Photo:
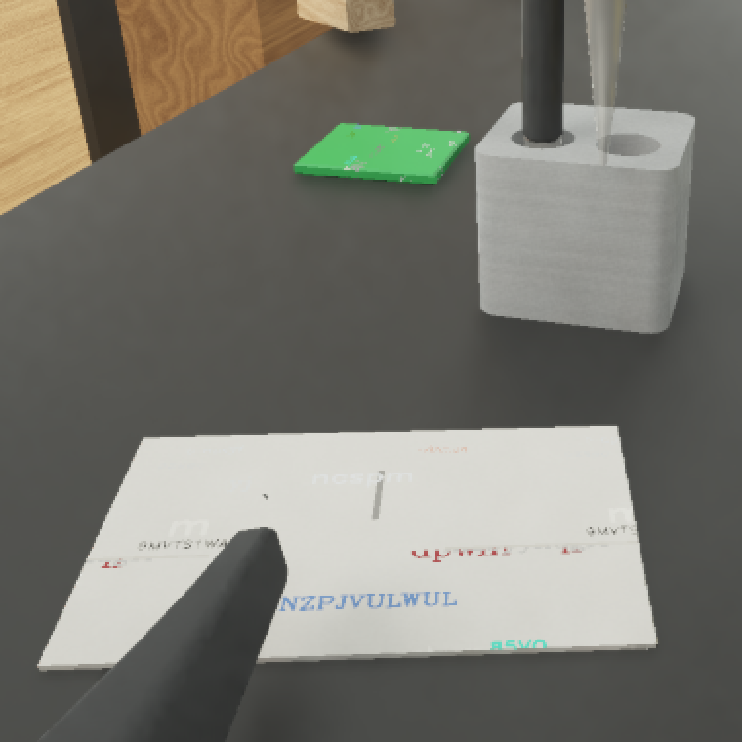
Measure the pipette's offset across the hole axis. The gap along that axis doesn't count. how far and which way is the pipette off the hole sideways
5 mm left

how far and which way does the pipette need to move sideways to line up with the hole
5 mm right

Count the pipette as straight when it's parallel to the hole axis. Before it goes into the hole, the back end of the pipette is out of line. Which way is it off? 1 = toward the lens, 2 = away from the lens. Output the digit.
1

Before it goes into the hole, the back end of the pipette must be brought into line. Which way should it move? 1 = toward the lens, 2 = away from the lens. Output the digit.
2

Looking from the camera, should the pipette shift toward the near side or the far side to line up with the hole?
Far side

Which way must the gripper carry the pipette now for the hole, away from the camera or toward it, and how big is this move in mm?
Away from the camera, 15 mm.
